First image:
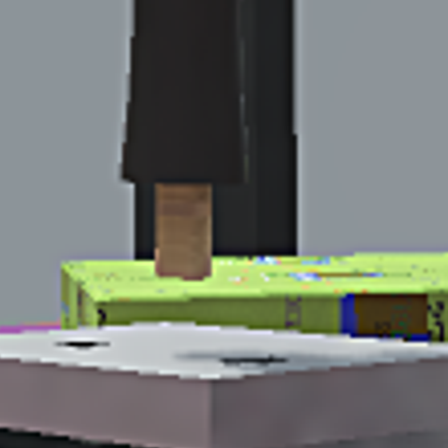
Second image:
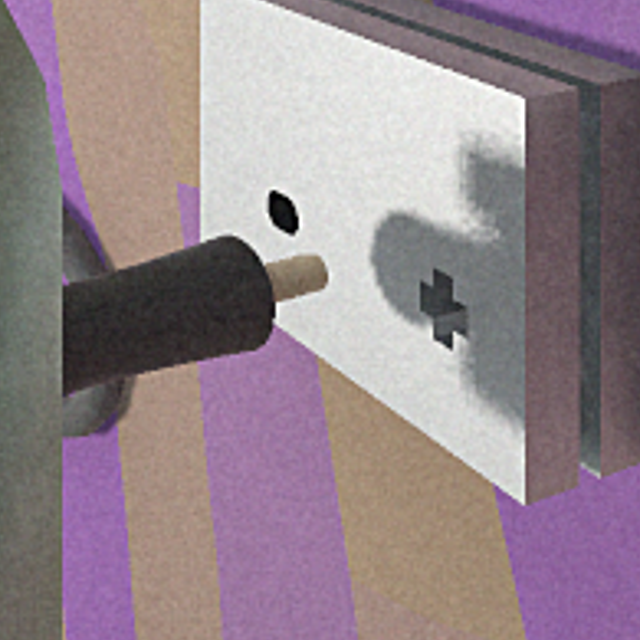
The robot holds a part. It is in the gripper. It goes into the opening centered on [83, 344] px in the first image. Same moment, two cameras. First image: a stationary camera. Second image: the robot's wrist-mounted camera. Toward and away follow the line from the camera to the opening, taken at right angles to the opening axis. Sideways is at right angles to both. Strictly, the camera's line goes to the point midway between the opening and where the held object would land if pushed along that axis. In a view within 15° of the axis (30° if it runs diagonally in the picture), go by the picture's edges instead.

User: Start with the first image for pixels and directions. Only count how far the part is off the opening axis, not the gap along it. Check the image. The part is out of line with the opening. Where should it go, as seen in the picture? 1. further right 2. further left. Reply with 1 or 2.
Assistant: 2

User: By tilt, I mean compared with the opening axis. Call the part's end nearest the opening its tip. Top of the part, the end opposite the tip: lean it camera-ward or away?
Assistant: Away

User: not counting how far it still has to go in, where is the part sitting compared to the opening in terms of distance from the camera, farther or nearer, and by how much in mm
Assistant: nearer, 14 mm
